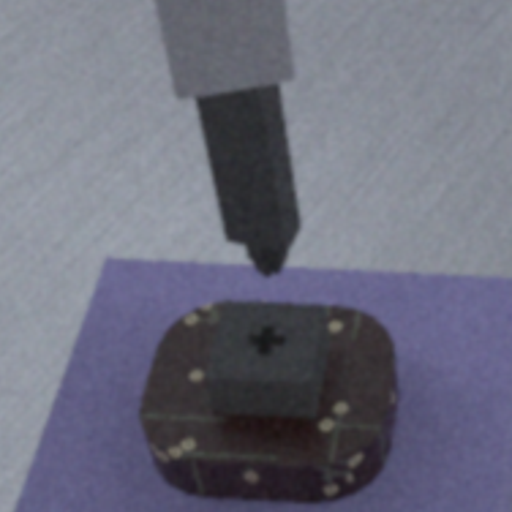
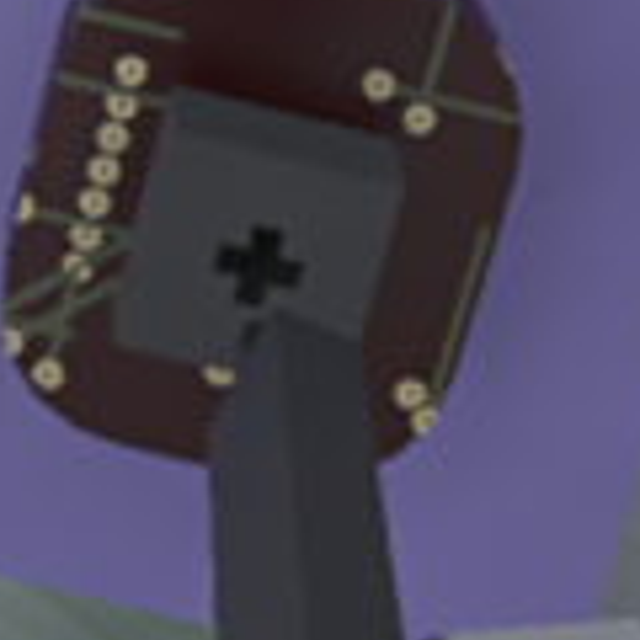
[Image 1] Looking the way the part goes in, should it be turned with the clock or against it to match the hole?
Against it
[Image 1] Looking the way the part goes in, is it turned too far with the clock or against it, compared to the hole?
With it
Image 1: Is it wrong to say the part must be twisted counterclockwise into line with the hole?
No
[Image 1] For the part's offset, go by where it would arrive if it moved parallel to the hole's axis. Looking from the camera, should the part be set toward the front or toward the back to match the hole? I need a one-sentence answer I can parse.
It should be set toward the back.
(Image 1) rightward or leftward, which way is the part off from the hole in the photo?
rightward
